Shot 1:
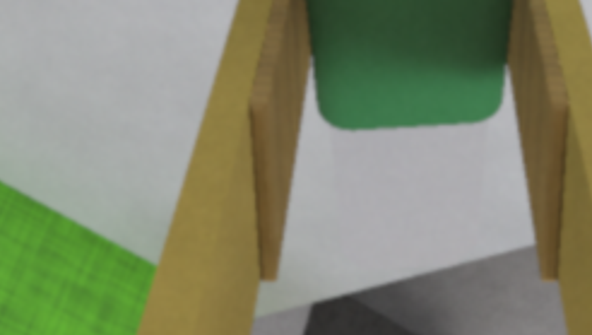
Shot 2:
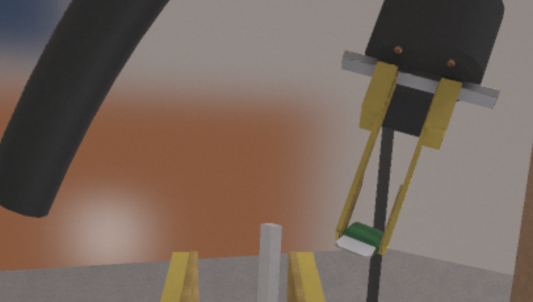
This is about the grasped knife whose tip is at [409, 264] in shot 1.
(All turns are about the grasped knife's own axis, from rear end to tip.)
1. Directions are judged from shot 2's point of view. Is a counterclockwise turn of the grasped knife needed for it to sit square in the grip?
yes
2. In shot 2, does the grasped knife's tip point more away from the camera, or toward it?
toward
